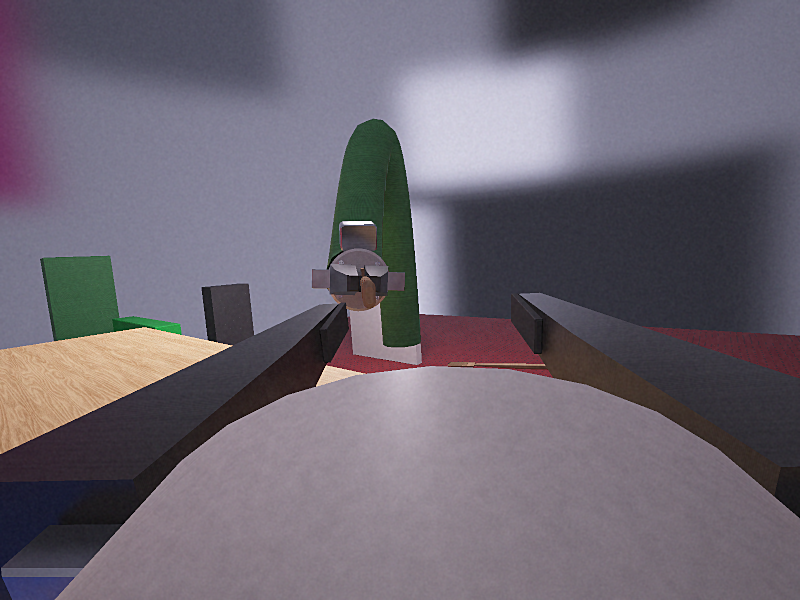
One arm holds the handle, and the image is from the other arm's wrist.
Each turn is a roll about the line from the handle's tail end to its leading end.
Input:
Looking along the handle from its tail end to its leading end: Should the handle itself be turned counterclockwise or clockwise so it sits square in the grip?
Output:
Counterclockwise

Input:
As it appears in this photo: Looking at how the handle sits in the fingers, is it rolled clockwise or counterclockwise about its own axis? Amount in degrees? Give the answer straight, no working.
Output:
Counterclockwise, 4.3°
